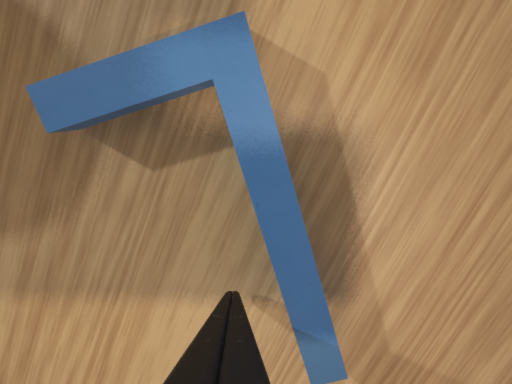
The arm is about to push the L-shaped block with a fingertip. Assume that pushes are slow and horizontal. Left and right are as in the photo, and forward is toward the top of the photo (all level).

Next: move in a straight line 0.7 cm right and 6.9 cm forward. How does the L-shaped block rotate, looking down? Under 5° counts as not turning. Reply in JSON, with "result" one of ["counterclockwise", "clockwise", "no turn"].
{"result": "no turn"}
